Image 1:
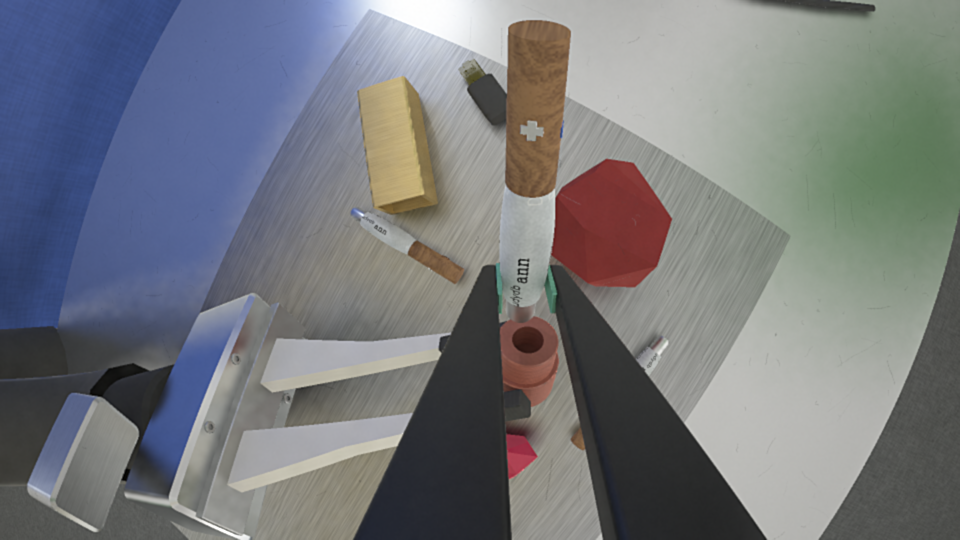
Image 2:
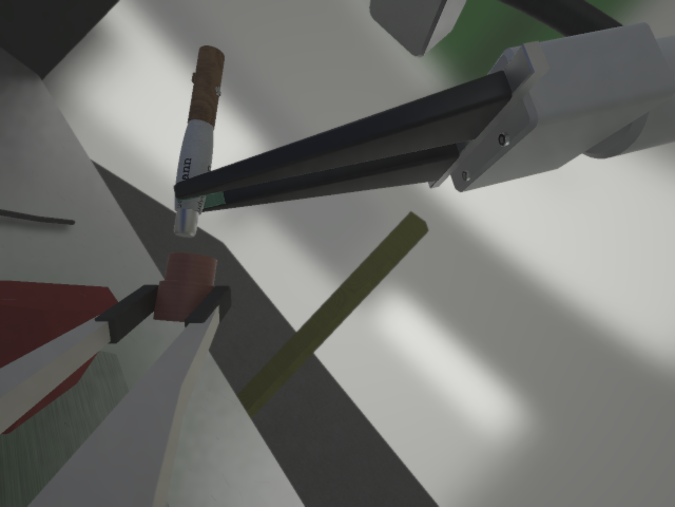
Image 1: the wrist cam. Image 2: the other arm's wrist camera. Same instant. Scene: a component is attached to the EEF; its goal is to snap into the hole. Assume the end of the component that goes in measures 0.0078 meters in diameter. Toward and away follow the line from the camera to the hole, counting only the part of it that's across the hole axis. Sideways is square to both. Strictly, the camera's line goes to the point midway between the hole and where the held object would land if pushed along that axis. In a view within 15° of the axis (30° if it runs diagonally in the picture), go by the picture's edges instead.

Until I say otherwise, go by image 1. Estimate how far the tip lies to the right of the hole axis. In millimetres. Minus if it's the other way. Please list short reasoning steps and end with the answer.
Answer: Tip at (520, 313), hole at (527, 339)
Gap along the axis ≈ 7.4 mm
Pushed straight in, it lands at (518, 328)
Its miss has a component of 11.2 px to the left
Scale that way ≈ 3.59 px/mm
Offset = 11.2 / 3.59 = 3.1 mm
=> -3.1
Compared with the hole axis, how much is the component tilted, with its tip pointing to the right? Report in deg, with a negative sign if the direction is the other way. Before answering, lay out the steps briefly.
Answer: Tip at (520, 313)
50 mm back along its center line: (532, 158)
If it were straight, that would be at (536, 159)
The difference has a component of 4.9 px to the left
At about 5.22 px/mm, that's 4.9 / 5.22 = 0.9 mm
Its tail end leans asin(0.9 / 50) = 1° that way, so its tip points to the right
=> +1
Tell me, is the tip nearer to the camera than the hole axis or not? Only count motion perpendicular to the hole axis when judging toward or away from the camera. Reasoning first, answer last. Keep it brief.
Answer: Image 1: tip at (520, 313), hole at (527, 339)
Image 2: tip at (184, 235), hole at (193, 257)
Let g be the gap along the axis, d the offset away from image 1's camera, and s the offset to the right in image 1
s ≈ -3.1 mm
In image 1 it looks 6.7 mm out along the axis: 0.54 g + 0.84 d + 0.02 s = 6.7
In image 2 it looks 7.5 mm out along the axis: 0.99 g - 0.07 d - 0.13 s = 7.5
Solving: g = 7.4 mm, d = 3.3 mm
=> no
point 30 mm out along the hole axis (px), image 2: (205, 182)
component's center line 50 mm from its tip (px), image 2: (203, 112)
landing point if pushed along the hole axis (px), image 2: (181, 254)
